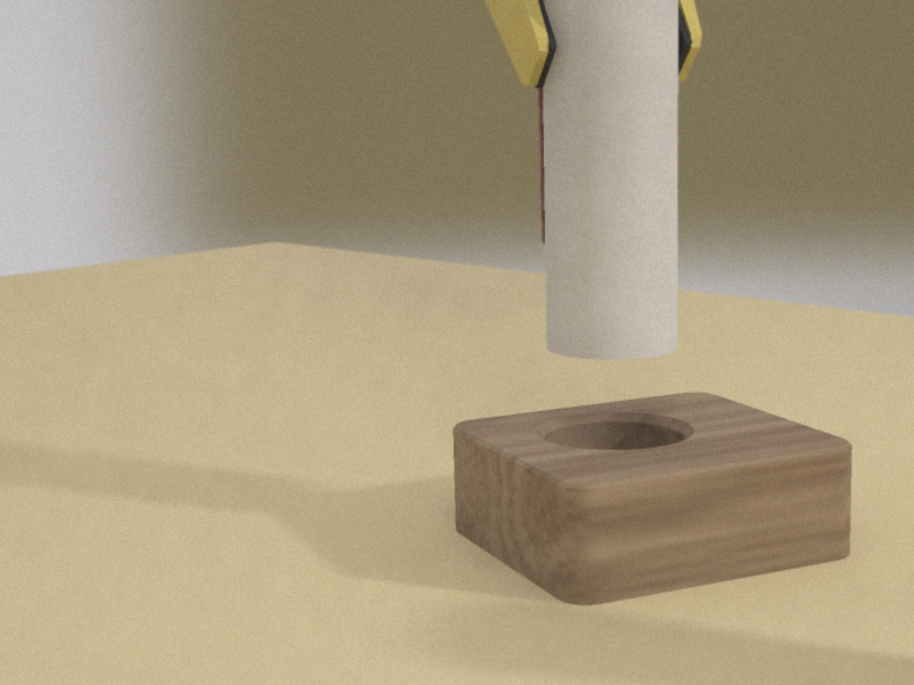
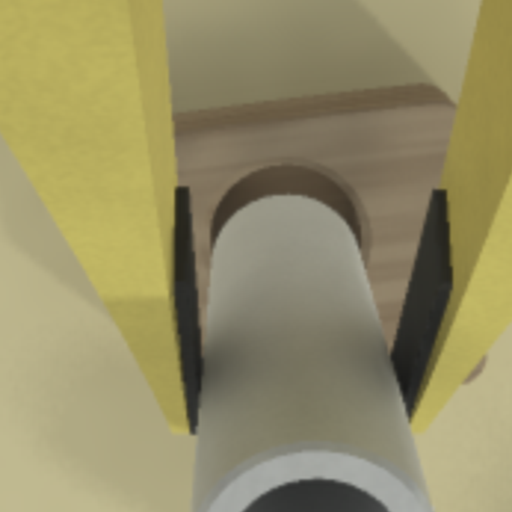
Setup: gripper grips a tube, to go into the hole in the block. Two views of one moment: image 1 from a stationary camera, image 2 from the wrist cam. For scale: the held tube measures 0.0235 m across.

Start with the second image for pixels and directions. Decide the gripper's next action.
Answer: It's lined up and straight, so guide it straight in.
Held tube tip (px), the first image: [611, 346]
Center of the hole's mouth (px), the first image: [614, 430]
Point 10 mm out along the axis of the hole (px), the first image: [613, 376]
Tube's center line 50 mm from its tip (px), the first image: [610, 65]
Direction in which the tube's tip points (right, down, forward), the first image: [0.02, 0.98, 0.18]
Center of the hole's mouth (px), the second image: [285, 240]
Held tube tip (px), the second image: [286, 266]
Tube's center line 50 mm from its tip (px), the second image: [297, 380]
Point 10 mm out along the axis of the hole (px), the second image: [287, 256]
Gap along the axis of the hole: 15.5 mm
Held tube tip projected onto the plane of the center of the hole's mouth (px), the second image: [283, 241]
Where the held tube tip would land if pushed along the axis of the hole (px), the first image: [612, 430]
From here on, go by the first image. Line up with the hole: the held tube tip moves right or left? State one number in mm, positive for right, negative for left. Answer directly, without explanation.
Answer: +0.3
